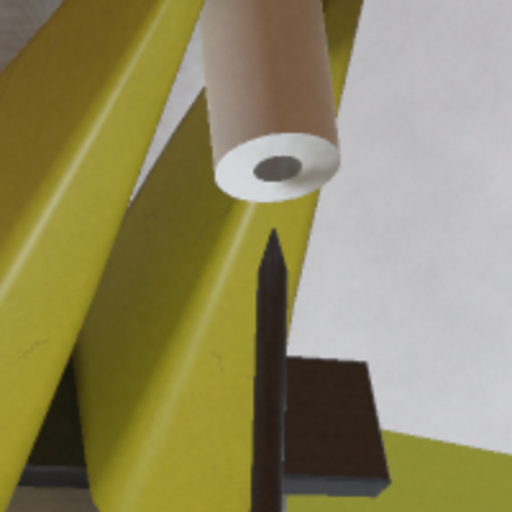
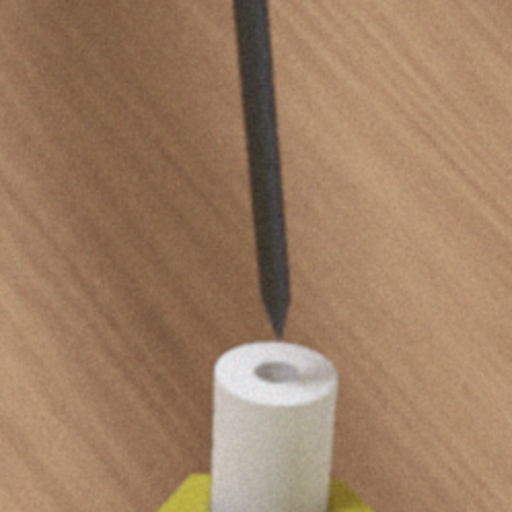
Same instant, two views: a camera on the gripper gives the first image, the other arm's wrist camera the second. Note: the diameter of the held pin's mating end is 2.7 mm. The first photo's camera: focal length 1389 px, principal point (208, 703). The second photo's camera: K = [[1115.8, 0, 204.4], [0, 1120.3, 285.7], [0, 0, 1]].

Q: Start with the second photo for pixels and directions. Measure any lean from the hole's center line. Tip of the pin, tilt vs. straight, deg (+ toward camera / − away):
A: -3°
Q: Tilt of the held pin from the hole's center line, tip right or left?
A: Right
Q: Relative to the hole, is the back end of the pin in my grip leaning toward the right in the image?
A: No
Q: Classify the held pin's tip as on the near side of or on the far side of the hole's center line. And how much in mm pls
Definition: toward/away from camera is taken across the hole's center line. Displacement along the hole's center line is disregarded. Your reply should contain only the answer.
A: Near side, 2.1 mm
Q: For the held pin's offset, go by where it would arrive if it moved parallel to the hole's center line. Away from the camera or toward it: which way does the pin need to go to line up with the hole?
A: away
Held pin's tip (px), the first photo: (273, 229)
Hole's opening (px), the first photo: (277, 169)
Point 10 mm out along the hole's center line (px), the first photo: (290, 276)
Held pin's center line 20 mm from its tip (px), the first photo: (267, 446)
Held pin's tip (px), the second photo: (279, 338)
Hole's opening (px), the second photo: (276, 372)
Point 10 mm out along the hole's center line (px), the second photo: (281, 272)
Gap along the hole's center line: 4.6 mm
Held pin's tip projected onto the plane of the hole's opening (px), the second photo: (276, 384)
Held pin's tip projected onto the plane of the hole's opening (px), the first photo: (268, 181)
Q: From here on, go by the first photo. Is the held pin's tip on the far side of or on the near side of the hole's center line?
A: Far side
